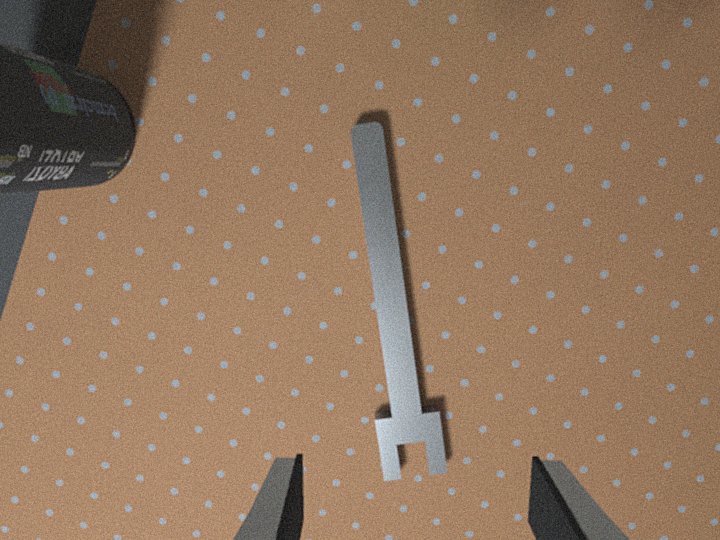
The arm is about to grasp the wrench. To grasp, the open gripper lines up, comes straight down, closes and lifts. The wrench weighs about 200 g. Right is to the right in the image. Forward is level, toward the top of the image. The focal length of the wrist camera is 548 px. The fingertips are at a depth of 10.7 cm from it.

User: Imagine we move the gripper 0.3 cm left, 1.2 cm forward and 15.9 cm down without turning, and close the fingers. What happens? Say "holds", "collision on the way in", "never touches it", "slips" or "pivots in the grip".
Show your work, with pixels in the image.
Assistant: Open fingertips: [334, 268] and [427, 269]
Their height above the table: 0.5 cm
Way in: clear.
The fingers overlap it by 0.4 cm from their tips.
Width at the pads: 1.6 cm
Once gripped, the pads press on it head-on.
Weight: about 200 g
Center of mass: [394, 325], 2.8 cm horizontally from the middle of where it's gripped
The pads can hold that.
Answer: holds

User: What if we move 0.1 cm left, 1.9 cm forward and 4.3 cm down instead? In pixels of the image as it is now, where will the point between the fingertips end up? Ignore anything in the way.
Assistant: [398, 326]

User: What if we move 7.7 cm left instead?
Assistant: [23, 484]

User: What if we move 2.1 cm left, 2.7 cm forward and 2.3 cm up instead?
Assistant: [290, 412]

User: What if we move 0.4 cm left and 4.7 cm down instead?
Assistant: [385, 390]
